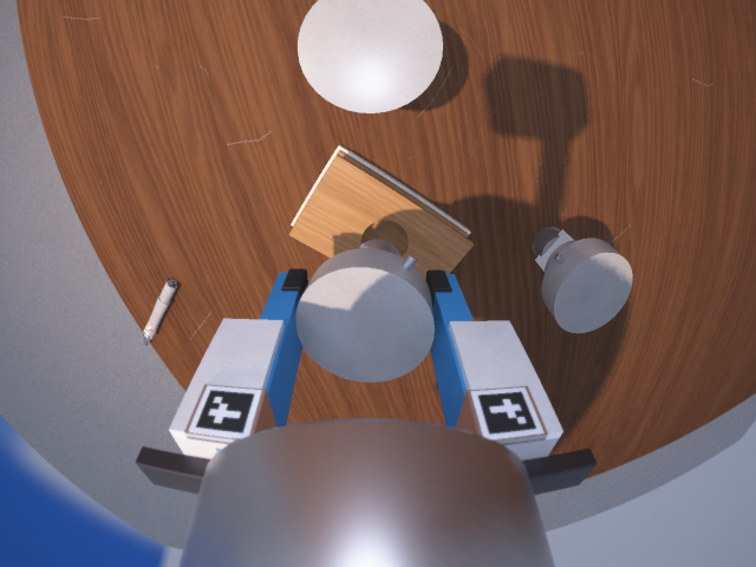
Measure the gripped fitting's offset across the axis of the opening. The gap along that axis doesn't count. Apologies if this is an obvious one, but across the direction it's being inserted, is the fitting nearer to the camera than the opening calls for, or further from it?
further

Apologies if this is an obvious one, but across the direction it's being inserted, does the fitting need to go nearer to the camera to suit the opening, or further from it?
nearer

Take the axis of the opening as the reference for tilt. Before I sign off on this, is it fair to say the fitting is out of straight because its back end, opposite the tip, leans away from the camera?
No

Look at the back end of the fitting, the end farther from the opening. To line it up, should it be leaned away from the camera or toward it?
Away

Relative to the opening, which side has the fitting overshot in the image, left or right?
Left

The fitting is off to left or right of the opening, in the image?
Left

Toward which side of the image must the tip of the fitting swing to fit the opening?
Left

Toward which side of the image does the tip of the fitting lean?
Right
